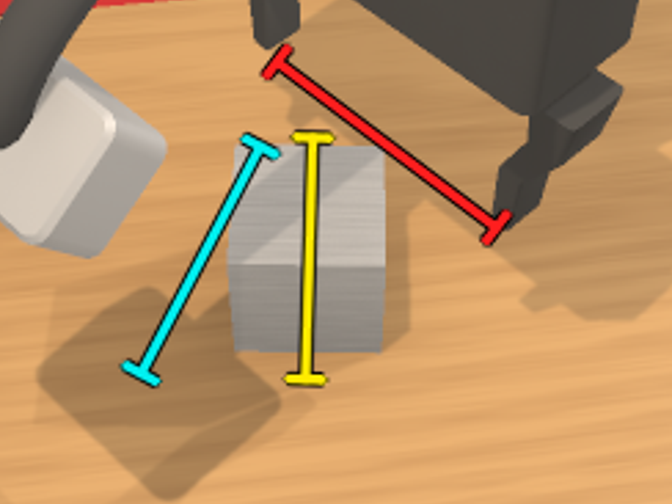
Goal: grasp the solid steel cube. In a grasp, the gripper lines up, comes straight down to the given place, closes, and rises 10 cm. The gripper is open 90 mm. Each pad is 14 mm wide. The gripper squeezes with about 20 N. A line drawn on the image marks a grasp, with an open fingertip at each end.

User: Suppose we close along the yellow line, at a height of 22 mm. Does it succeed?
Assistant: Yes.
